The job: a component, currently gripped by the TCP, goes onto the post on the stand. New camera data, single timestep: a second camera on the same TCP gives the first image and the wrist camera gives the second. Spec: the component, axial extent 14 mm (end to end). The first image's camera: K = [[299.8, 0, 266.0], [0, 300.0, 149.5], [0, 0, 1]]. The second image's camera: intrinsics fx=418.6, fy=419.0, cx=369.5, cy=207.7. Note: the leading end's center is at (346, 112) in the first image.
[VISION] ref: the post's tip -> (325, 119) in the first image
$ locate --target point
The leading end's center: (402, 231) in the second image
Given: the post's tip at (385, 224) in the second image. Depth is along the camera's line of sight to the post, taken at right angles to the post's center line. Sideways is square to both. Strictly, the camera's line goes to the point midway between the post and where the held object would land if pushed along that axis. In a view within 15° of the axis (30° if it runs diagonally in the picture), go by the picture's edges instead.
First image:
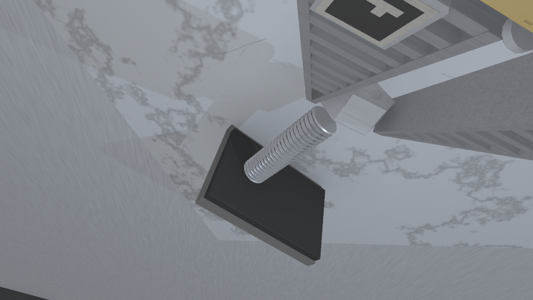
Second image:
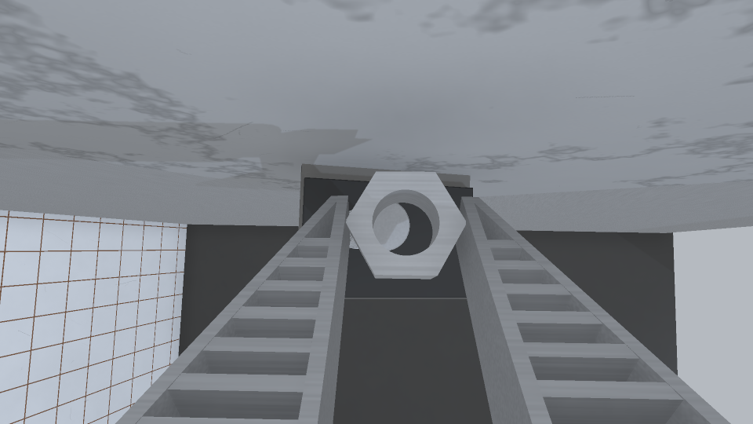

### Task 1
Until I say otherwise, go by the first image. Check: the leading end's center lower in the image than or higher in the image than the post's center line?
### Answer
Lower
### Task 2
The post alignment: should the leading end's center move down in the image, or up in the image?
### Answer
Up
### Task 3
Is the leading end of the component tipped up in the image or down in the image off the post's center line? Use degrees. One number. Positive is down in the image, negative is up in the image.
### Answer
16
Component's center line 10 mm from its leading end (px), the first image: (360, 93)
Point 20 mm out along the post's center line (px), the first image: (360, 93)
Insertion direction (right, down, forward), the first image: [-0.60, 0.47, 0.65]
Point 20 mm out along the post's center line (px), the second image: (406, 222)
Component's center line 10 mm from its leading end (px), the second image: (404, 224)
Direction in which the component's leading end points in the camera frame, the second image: [0.02, 0.22, 0.97]
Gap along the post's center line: 10.5 mm
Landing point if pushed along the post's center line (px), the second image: (392, 232)
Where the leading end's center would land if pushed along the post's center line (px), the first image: (328, 124)
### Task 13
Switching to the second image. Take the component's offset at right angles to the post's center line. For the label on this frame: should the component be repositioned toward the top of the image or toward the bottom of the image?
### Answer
Top
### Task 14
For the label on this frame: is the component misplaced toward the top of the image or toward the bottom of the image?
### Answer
Bottom
